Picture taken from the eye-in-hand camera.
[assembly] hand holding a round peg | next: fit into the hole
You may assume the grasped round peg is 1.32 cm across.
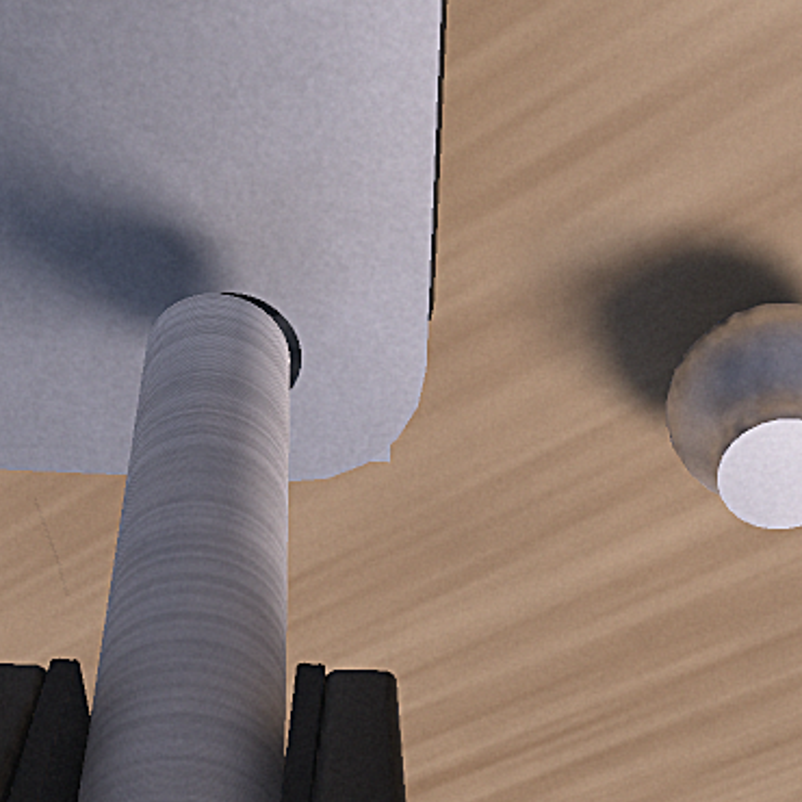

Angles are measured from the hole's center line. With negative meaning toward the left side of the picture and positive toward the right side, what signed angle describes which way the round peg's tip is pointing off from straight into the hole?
-4°

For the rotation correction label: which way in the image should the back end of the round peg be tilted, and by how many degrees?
Left, 4°

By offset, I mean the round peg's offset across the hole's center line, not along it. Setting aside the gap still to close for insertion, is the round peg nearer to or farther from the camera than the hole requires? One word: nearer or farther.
nearer

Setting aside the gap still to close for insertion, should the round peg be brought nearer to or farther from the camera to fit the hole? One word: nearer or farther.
farther

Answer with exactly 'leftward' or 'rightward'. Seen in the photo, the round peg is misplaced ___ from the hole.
leftward
